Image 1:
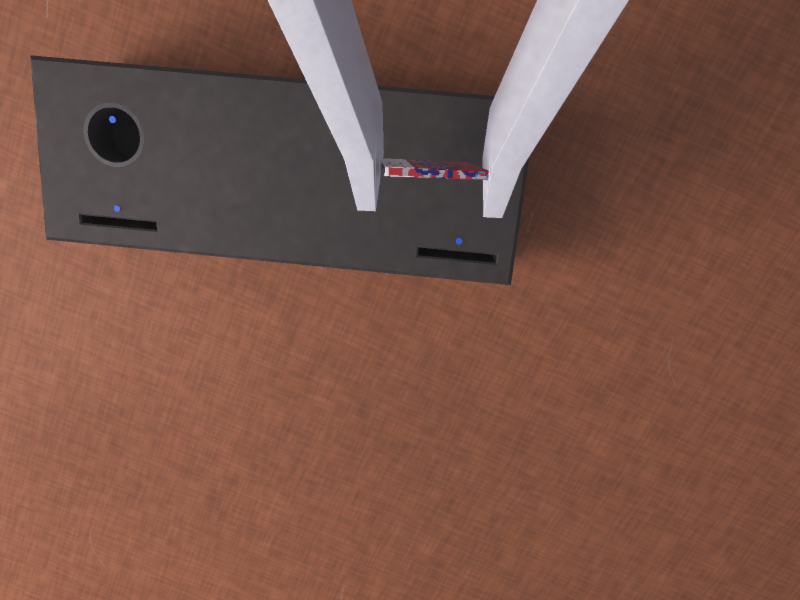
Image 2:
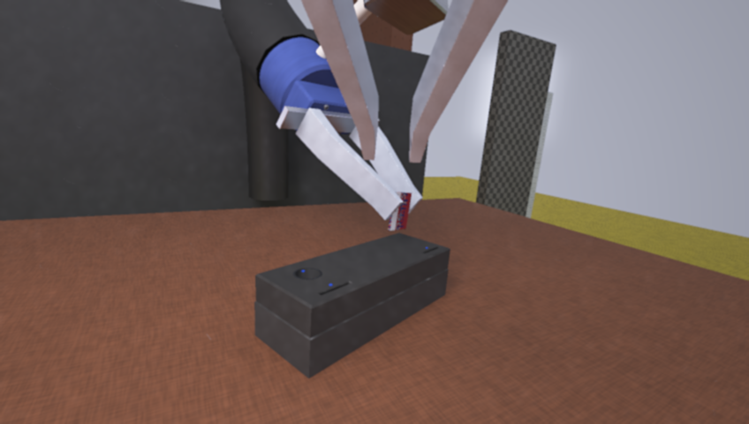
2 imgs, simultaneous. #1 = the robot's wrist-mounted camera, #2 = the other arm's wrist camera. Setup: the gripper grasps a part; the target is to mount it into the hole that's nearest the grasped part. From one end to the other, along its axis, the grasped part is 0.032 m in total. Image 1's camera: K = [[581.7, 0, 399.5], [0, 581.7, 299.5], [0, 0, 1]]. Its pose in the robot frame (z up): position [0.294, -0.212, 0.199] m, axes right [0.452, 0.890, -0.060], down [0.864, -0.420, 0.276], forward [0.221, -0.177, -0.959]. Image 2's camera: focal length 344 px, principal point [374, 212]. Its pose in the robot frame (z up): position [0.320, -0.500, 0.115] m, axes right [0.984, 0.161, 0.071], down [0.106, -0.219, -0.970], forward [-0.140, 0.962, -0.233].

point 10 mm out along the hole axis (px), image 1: [458, 262]
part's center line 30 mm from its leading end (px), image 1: [436, 172]
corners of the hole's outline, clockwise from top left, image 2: [422, 252], [437, 246], [440, 247], [424, 253]
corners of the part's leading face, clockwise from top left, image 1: [380, 158], [466, 162], [465, 169], [380, 166]
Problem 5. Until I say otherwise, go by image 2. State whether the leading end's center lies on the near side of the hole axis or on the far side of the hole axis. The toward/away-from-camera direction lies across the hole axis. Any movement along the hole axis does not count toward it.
far side
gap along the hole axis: 0.0131 m
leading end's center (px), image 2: [397, 229]
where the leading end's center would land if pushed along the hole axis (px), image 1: [424, 161]
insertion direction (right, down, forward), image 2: [-0.07, 0.97, 0.23]
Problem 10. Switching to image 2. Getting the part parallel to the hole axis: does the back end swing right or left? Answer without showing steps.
left
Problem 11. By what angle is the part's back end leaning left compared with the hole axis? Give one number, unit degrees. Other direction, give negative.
-4
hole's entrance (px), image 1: [457, 255]
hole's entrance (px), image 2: [431, 249]
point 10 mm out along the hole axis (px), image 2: [432, 238]
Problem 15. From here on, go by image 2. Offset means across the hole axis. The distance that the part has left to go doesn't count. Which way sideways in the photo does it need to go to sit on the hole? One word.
right
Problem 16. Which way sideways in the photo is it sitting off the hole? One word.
left
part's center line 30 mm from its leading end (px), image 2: [403, 194]
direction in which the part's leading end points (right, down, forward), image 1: [-0.06, -0.29, 0.96]
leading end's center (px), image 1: [423, 164]
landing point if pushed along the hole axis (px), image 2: [395, 244]
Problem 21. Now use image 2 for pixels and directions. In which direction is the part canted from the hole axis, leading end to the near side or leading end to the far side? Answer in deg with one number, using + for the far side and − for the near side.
-6
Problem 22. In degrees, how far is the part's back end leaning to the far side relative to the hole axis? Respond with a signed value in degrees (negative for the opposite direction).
6
